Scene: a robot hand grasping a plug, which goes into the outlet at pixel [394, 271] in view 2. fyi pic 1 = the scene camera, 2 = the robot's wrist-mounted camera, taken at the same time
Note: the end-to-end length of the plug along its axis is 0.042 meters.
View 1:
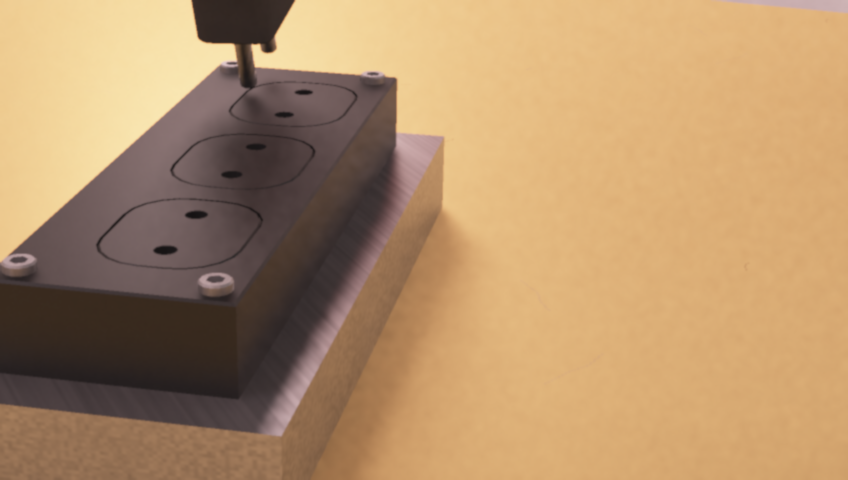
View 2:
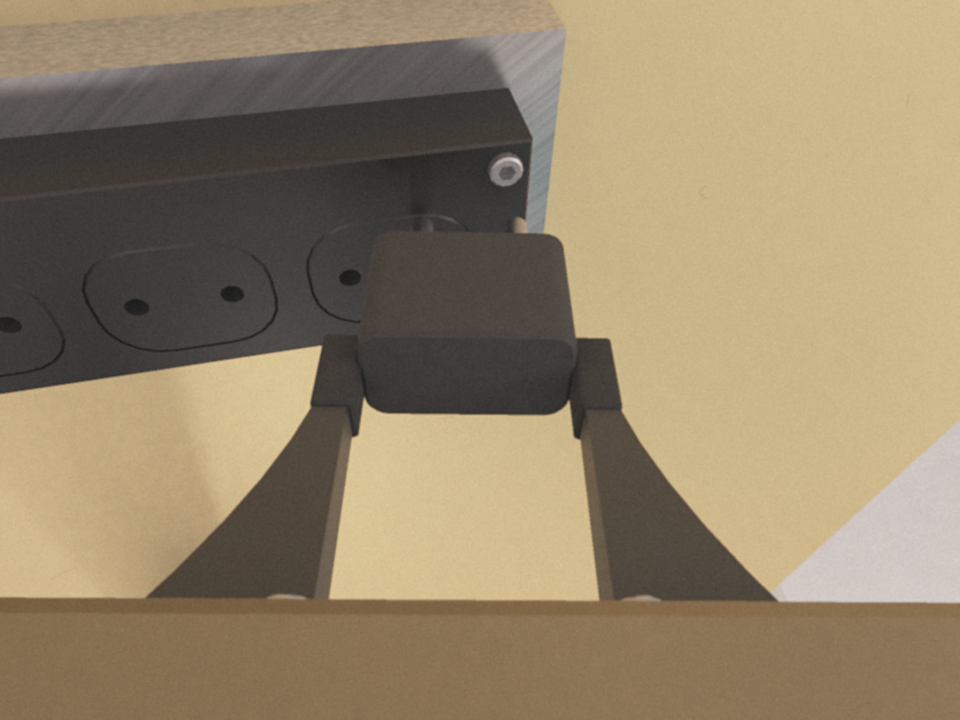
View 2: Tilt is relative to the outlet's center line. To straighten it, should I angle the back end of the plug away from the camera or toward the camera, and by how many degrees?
Away from the camera, 5.2 degrees
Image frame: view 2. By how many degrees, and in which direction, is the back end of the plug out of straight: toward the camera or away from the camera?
5.2°, toward the camera
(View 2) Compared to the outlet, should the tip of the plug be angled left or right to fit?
Left.
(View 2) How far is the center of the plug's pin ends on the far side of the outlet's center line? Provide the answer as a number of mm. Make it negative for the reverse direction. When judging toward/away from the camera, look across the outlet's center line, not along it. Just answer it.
-11
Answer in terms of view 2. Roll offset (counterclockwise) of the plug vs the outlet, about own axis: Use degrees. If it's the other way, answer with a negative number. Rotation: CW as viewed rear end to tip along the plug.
-0.6
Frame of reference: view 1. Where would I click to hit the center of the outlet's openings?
(294, 103)
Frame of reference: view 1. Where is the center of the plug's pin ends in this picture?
(259, 67)
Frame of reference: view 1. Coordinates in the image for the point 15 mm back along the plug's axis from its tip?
(251, 15)
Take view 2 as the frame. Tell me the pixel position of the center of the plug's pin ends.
(468, 224)
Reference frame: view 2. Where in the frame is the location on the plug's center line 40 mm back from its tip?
(467, 371)
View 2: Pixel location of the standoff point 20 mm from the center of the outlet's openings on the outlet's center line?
(408, 339)
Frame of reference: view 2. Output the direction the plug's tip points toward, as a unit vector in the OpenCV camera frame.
[0.00, -0.73, 0.68]
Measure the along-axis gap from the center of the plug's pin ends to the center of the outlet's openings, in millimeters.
4 mm
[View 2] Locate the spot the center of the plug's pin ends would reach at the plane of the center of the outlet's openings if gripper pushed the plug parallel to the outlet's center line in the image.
(465, 212)
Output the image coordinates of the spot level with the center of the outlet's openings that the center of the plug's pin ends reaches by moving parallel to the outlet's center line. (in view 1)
(259, 81)
